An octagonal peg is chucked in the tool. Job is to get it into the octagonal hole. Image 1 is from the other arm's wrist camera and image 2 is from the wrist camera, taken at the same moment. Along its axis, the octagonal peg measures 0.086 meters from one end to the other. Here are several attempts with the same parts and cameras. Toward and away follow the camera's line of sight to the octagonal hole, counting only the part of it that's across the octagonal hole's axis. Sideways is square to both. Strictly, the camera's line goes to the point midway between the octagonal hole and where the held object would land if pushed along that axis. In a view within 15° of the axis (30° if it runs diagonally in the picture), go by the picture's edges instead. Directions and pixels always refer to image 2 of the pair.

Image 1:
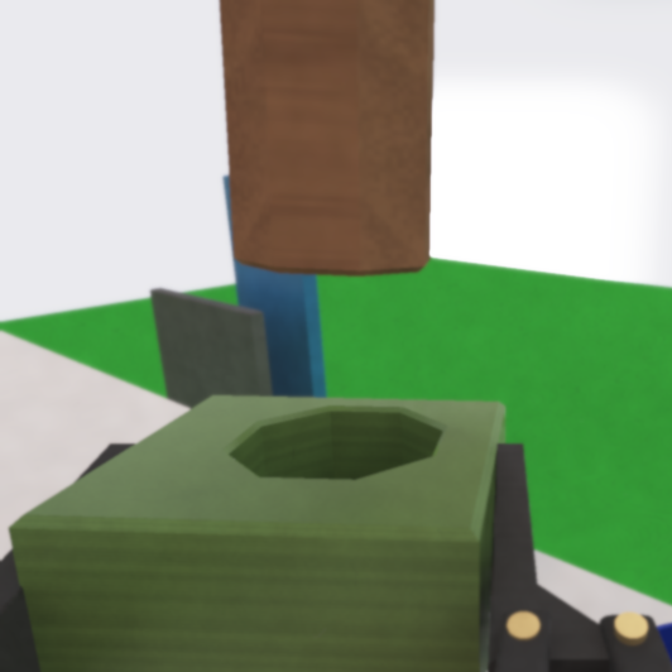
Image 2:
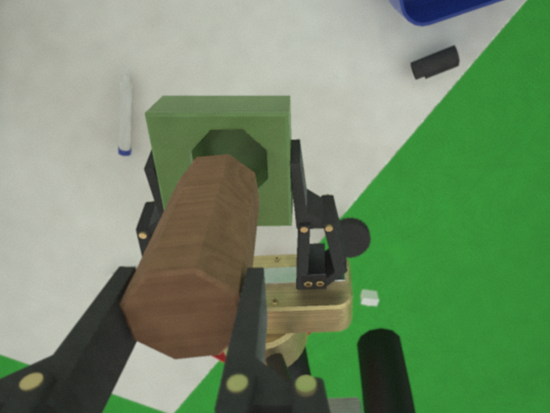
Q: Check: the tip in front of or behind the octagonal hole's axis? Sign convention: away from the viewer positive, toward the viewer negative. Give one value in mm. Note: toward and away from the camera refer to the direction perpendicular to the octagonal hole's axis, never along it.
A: -2.8
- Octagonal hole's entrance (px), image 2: [230, 165]
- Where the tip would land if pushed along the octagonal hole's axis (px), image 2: [230, 160]

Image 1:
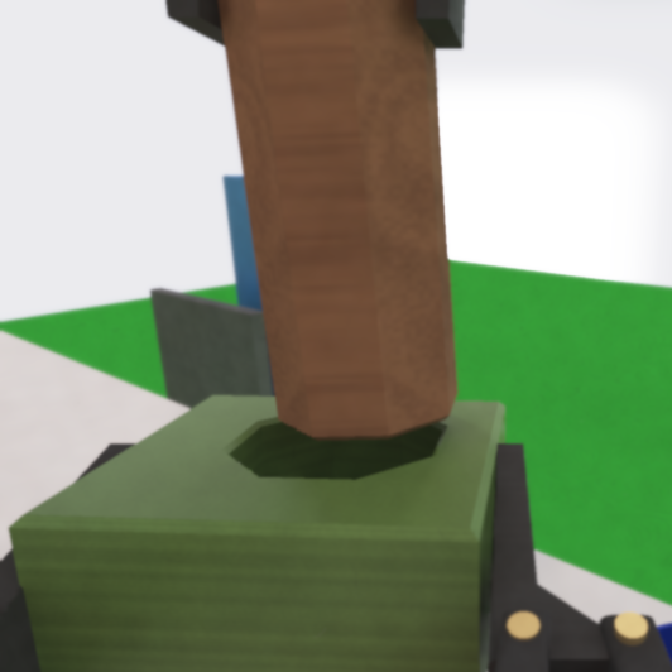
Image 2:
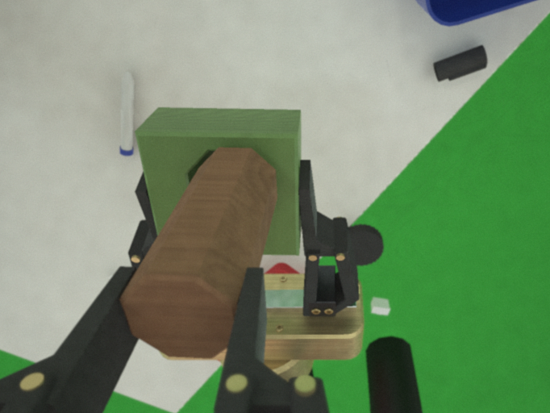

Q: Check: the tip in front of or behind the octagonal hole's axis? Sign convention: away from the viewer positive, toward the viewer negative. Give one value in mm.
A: -8.0

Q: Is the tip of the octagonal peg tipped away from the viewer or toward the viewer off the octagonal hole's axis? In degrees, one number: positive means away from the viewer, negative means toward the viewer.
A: -2.5
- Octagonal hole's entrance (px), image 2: [231, 190]
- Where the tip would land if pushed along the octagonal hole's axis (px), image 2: [240, 178]

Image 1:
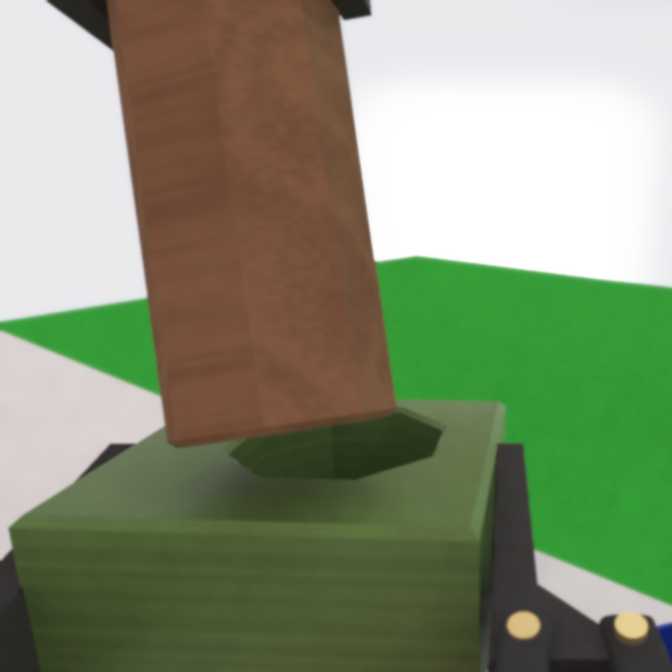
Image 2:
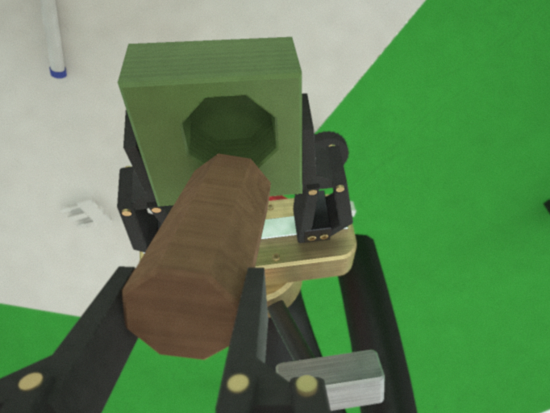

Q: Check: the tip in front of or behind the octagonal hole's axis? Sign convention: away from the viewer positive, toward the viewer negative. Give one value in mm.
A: 22.3

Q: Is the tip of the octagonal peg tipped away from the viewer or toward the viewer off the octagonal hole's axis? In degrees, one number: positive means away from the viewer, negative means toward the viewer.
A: 15.3
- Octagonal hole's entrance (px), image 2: [231, 137]
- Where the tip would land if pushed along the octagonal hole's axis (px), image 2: [231, 176]
